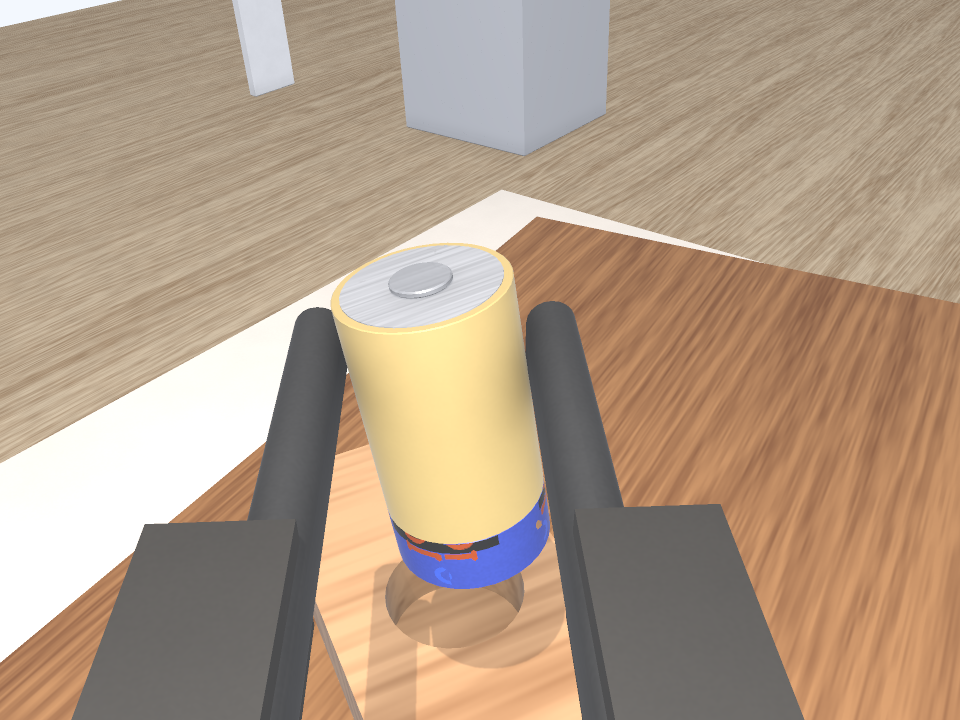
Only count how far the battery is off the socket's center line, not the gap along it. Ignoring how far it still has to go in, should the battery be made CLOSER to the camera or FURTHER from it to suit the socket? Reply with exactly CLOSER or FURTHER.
FURTHER
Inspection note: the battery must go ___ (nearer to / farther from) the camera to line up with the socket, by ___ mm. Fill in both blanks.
Farther from, 11.1 mm
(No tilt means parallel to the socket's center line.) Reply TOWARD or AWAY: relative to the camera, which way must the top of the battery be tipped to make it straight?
TOWARD
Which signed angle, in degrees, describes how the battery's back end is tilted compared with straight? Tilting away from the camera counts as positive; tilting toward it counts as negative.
+2°
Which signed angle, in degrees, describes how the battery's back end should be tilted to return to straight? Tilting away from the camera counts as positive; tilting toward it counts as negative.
-2°
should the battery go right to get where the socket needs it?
no
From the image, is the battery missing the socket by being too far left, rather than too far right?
No
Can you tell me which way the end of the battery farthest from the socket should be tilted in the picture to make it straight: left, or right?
Right
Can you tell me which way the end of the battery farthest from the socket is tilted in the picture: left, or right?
Left
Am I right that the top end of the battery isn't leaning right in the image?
Yes
